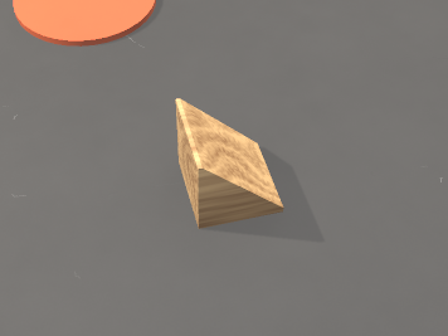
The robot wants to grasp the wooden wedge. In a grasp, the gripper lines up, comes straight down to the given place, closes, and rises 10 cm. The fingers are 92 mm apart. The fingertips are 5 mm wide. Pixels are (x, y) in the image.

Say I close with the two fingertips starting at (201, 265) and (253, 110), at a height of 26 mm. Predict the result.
It slips out as the fingers close.
